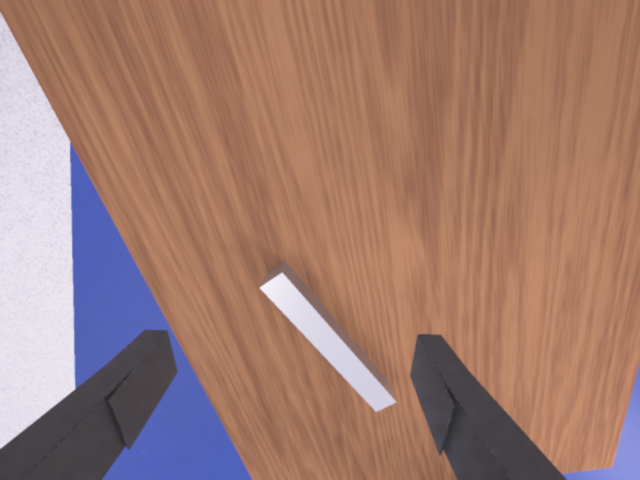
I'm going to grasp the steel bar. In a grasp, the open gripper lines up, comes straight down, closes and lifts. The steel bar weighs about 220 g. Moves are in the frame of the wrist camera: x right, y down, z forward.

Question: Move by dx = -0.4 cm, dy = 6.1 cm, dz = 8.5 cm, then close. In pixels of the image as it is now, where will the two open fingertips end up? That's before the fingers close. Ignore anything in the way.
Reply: (235, 386) and (365, 388)

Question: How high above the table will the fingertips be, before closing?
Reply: 0.5 cm

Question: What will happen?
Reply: A finger hits the steel bar on the way in.

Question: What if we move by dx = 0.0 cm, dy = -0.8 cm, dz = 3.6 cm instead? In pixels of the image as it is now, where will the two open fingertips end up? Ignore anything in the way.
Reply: (211, 308) and (389, 310)

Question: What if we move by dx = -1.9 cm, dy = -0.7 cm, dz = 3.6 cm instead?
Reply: (175, 309) and (352, 311)

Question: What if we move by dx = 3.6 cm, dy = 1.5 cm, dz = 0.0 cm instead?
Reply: (267, 390) and (507, 394)

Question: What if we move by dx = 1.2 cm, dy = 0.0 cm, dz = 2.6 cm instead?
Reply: (227, 329) and (418, 332)
